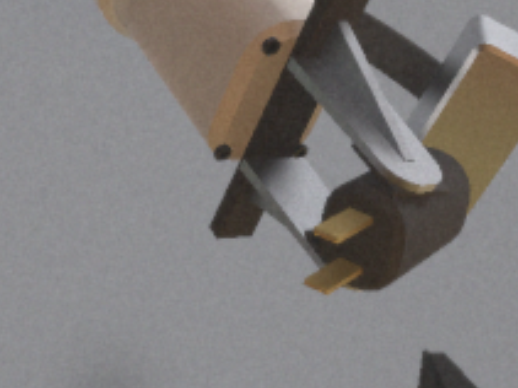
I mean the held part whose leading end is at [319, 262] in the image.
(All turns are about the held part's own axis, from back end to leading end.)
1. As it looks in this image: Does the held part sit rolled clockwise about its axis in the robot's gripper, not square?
no

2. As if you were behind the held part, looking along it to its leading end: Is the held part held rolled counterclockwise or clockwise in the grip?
clockwise

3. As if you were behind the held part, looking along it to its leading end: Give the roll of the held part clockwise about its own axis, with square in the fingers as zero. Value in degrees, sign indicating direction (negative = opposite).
18

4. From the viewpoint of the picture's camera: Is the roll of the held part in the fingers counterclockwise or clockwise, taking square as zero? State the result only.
counterclockwise
